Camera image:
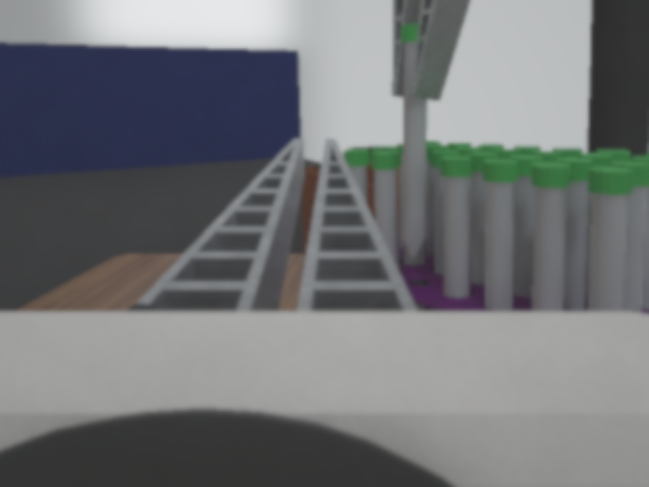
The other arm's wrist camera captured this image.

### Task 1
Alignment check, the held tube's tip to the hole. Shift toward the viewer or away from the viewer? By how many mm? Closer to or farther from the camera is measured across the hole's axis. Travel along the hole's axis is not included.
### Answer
Unclear from this view: somewhere between 10.0 mm toward and 2.0 mm away. A closer look or another angle would help.
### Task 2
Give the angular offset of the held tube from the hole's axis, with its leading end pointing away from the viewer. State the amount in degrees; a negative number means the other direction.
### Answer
0.8
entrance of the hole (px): [419, 279]
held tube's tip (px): [413, 256]
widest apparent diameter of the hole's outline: 27 px
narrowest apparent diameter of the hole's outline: 9 px
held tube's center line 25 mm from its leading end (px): [413, 202]
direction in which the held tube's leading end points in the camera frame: [0.00, 0.99, 0.13]
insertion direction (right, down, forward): [0.02, 0.99, 0.11]
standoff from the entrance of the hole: 10.1 mm
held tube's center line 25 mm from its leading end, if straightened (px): [412, 202]
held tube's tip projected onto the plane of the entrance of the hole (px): [413, 277]
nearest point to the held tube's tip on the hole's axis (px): [419, 258]
